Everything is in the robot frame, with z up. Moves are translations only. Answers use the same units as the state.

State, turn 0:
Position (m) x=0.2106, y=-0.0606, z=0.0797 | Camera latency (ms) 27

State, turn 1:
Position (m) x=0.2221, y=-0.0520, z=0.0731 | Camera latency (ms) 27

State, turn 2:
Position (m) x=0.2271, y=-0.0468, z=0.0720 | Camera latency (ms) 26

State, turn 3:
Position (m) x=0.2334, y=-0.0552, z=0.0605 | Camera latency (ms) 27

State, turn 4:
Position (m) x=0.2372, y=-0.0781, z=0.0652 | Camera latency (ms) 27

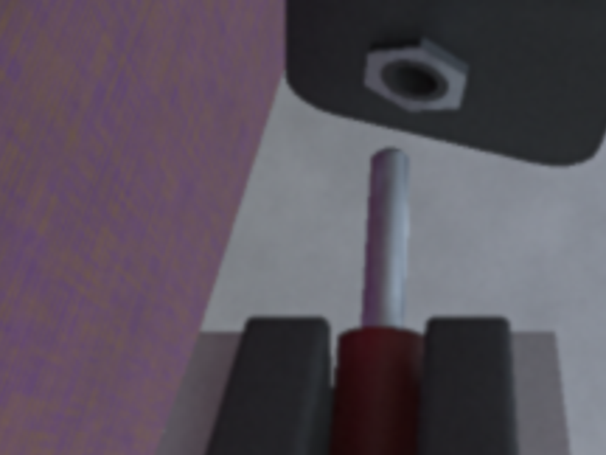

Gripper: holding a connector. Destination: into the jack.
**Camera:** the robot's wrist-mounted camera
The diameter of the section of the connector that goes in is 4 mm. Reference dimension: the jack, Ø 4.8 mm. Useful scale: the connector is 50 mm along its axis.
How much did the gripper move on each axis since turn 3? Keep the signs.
x=0.0038, y=-0.0229, z=0.0047
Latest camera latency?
27 ms
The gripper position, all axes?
x=0.2372, y=-0.0781, z=0.0652
